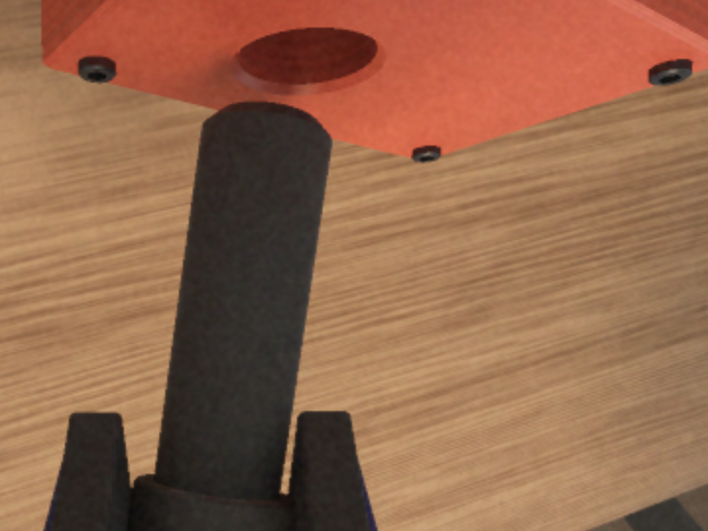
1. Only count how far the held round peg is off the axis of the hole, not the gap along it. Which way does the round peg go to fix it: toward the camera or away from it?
Toward the camera, 2.3 mm.
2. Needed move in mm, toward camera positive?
2.3 mm
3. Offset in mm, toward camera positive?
-2.3 mm
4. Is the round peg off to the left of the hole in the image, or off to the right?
It's off to the left.
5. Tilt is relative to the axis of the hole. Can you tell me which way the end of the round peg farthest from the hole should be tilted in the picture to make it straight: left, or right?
Right
